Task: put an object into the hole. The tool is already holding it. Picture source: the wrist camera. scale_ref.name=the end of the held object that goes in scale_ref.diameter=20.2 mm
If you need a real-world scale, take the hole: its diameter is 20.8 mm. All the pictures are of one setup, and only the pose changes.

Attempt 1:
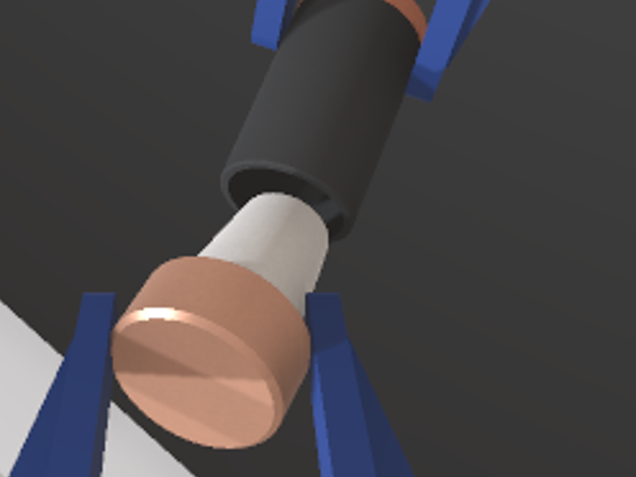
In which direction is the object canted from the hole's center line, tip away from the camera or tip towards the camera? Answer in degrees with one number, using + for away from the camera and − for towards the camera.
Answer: 18

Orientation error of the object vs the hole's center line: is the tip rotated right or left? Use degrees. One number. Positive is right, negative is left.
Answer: 6

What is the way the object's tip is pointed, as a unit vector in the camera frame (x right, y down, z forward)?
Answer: [0.42, -0.65, 0.64]

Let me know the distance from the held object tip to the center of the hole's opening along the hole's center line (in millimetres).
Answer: 3.7 mm

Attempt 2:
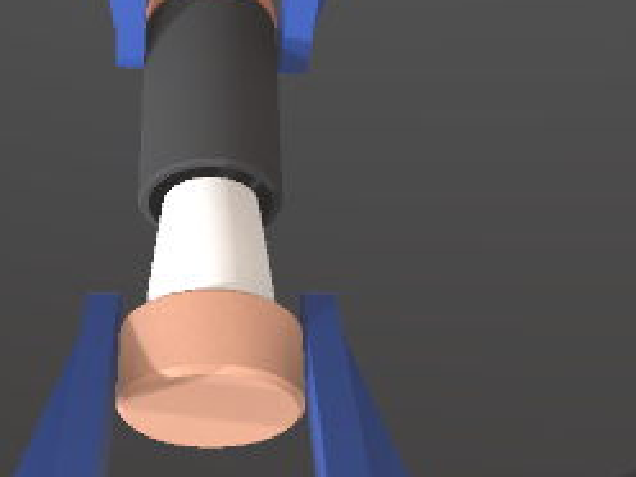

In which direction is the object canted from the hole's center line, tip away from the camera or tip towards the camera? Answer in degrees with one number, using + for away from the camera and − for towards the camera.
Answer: 0

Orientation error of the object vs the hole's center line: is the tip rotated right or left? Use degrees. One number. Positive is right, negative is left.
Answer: 0

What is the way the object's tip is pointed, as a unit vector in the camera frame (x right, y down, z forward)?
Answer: [0.01, -0.87, 0.49]

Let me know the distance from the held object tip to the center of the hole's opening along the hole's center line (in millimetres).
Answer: 0.2 mm

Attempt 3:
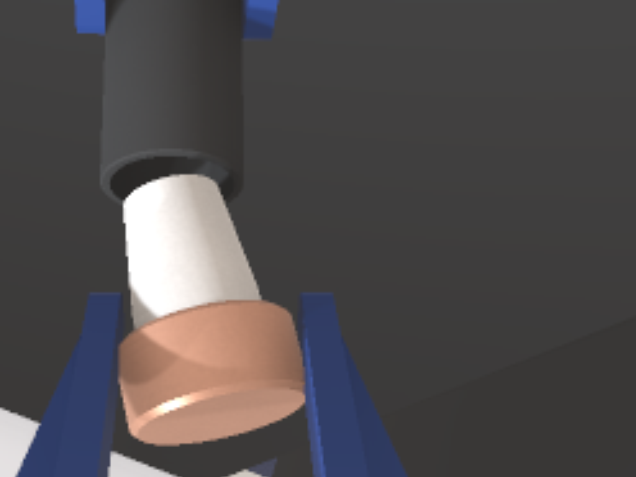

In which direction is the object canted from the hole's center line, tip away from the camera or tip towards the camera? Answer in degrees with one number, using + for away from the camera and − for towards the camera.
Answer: 0

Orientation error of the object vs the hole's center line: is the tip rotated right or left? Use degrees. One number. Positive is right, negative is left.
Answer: -12

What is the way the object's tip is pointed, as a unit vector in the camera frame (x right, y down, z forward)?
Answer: [-0.21, -0.92, 0.33]

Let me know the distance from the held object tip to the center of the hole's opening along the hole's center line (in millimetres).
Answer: 3.2 mm

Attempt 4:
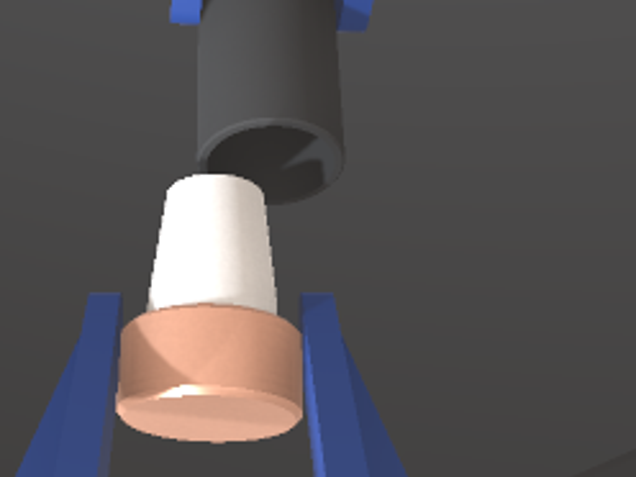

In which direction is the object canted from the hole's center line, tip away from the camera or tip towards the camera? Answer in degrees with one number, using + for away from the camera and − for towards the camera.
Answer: -7

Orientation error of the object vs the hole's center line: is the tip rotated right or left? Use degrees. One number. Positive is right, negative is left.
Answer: 1

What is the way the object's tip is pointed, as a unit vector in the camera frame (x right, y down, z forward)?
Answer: [0.03, -0.93, 0.36]

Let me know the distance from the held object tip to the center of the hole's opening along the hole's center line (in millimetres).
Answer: 3.1 mm

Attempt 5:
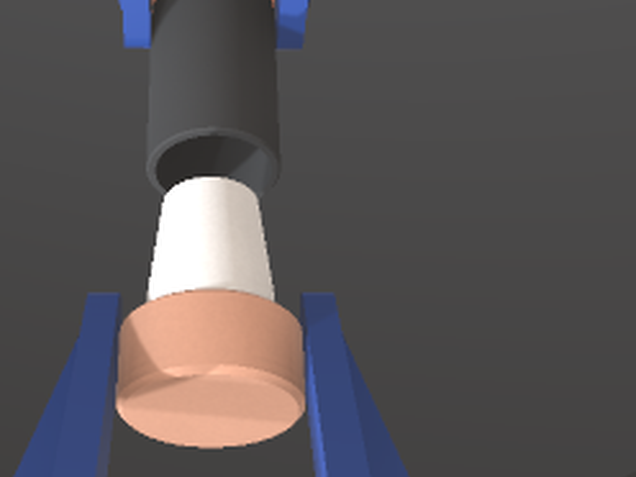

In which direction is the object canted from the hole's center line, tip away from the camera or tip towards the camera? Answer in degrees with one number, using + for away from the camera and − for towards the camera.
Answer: 0

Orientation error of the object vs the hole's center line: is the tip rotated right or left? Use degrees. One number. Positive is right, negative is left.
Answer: 0

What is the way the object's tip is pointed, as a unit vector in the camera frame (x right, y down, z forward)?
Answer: [0.01, -0.87, 0.49]

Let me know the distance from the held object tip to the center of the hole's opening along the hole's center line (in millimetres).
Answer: 12.7 mm

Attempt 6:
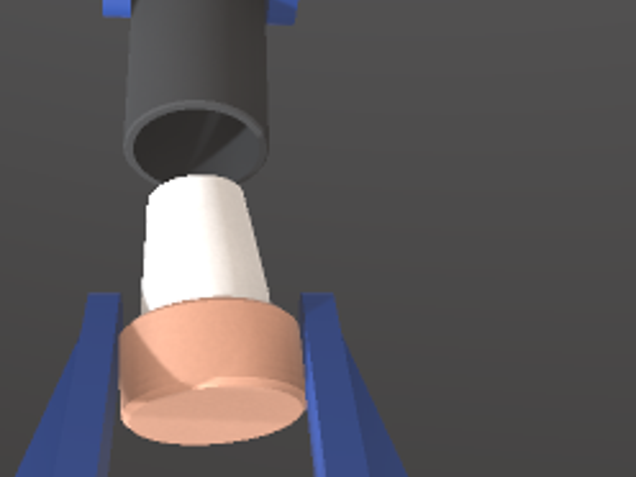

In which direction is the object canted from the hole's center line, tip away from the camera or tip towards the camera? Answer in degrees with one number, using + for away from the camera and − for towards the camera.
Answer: -6

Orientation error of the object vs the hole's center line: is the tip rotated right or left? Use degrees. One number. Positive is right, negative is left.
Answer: -5

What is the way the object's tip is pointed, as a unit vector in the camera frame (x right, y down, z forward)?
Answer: [-0.08, -0.91, 0.41]

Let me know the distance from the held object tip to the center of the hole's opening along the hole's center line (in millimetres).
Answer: 6.6 mm

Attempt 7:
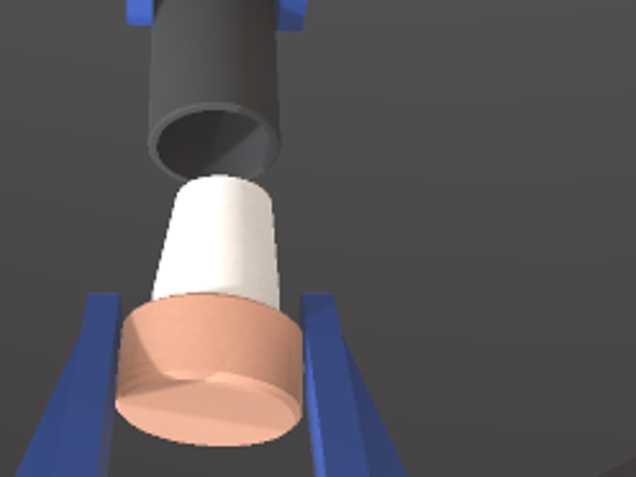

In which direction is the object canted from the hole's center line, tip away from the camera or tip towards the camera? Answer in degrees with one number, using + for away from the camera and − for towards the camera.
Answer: -3

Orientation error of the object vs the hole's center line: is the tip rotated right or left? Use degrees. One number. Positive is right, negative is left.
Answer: 4

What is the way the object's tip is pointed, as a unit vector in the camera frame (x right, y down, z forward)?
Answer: [0.08, -0.89, 0.45]

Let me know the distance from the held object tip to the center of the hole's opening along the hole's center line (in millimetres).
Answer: 18.0 mm

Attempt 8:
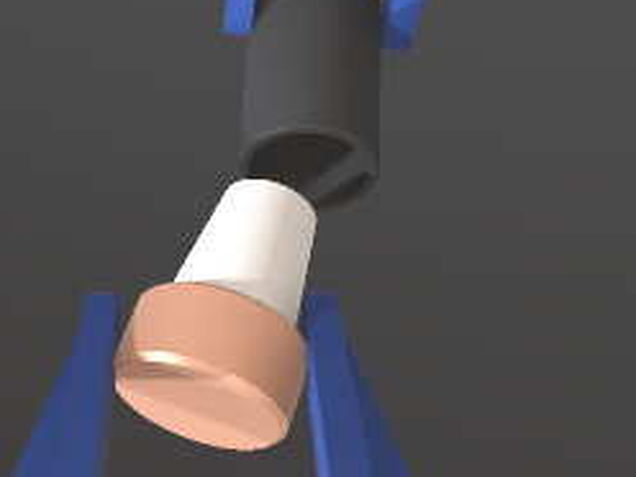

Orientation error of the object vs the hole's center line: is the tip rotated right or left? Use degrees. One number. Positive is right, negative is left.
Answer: 14

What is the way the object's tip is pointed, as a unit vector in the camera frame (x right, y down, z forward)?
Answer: [0.33, -0.83, 0.45]

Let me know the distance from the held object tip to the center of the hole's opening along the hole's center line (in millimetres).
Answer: 8.7 mm
